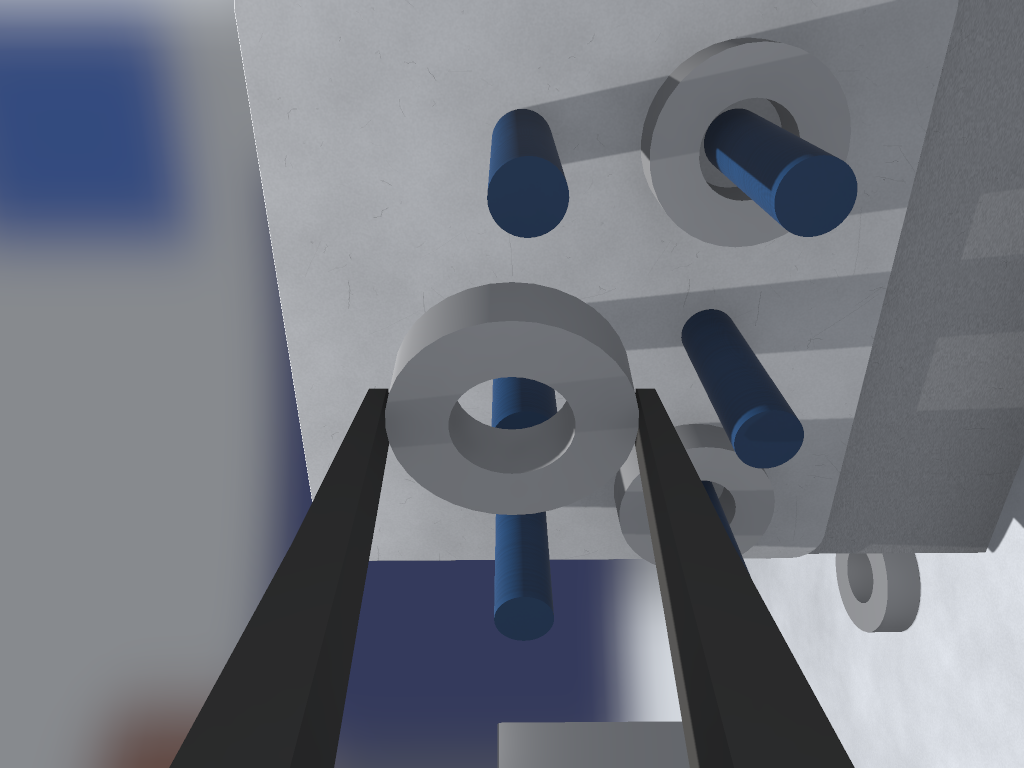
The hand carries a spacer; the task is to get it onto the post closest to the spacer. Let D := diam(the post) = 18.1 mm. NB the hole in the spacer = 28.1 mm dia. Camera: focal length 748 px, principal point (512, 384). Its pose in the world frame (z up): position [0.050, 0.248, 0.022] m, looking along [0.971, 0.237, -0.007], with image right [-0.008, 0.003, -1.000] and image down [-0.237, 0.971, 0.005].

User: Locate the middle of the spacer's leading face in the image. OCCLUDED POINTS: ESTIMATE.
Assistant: (511, 384)
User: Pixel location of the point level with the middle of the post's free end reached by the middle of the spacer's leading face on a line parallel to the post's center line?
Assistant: (511, 369)
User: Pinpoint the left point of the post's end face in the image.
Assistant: (491, 442)
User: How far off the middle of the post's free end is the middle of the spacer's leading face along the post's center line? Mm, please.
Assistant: 7.8 mm
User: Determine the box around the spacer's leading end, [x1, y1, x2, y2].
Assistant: [394, 282, 629, 469]
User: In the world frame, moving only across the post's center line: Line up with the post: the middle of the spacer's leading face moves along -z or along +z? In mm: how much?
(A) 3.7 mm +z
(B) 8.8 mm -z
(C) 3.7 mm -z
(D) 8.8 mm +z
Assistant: C
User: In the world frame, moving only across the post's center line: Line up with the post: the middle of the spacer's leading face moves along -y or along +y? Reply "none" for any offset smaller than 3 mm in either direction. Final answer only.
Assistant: +y
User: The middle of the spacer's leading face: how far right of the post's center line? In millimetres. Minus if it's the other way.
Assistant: -3.0
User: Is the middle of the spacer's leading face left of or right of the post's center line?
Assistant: Left
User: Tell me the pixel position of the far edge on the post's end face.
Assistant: (526, 469)
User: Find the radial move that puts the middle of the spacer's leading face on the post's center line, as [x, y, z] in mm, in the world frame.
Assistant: [5.3, 20.3, -3.7]
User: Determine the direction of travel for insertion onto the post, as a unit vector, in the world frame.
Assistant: [0.97, -0.25, 0.00]
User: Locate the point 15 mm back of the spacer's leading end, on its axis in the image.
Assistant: (511, 425)
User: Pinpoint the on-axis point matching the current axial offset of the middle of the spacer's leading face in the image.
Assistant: (526, 458)
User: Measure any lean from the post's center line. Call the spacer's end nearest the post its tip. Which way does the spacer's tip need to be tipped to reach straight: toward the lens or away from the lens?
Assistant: Away from the lens, by 9°.
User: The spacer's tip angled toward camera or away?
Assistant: toward
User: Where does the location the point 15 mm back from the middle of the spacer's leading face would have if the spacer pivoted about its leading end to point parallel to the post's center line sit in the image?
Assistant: (512, 417)
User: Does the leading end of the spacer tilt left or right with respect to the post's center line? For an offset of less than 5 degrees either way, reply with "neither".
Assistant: neither
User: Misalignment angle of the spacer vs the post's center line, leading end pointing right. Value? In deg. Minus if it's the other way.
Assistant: +1
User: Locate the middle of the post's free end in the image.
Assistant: (525, 441)
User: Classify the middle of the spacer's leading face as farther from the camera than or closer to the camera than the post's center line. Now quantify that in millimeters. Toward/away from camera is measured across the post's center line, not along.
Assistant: Closer, 21.1 mm
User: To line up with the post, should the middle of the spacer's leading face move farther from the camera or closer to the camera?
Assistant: Farther
